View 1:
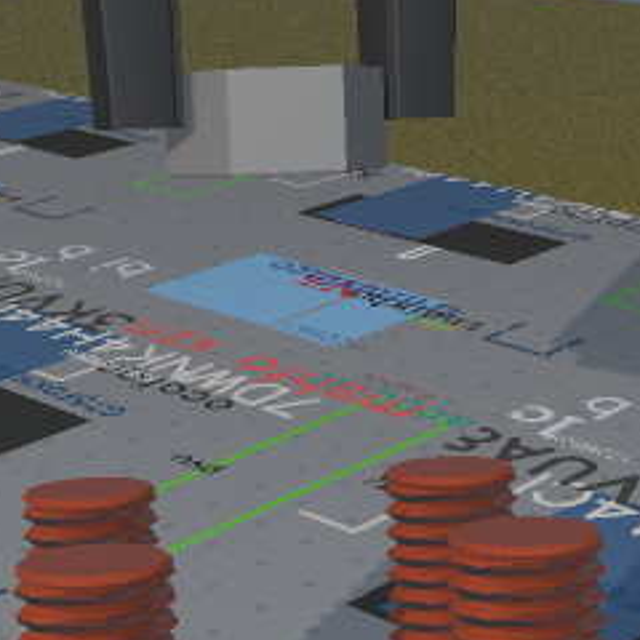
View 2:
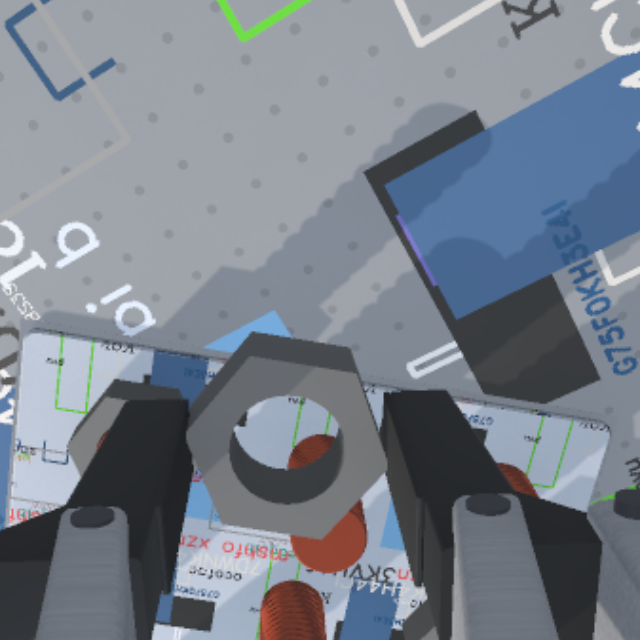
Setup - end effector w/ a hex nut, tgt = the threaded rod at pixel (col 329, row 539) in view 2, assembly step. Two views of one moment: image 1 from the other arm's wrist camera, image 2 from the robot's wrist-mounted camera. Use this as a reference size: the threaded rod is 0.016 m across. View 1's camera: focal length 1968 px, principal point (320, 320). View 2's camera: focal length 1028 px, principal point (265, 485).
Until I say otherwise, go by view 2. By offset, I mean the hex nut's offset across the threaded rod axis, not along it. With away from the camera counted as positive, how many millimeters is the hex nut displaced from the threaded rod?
-38.1 mm
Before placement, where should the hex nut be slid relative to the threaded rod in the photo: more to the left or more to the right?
It should be slid more to the right.
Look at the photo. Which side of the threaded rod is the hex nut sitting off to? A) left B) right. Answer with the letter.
A
